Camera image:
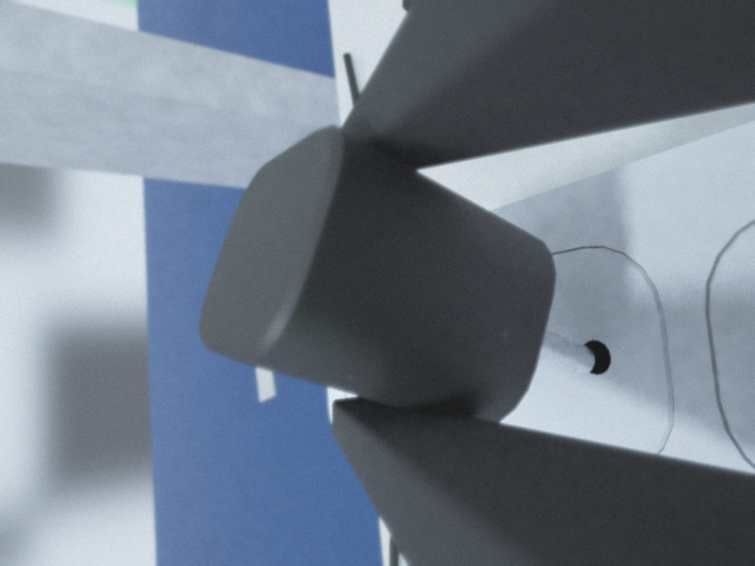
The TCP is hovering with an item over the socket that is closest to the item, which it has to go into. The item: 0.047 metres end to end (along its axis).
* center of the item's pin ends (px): (532, 355)
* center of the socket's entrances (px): (542, 358)
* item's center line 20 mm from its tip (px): (435, 316)
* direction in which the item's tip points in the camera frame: [0.82, 0.33, 0.47]
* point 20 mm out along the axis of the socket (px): (444, 368)
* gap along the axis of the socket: 1.2 mm
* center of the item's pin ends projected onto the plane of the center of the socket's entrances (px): (537, 354)
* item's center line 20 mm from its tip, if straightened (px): (433, 365)

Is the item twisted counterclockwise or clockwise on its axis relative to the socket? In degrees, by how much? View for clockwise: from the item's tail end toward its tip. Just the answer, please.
7 degrees clockwise

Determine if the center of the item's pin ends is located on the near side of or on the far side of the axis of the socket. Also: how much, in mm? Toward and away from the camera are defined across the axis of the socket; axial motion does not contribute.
0.7 mm to the far side

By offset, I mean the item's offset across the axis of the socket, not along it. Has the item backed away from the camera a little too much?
Yes

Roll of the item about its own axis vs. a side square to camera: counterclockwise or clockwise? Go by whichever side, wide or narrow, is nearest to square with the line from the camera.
counterclockwise
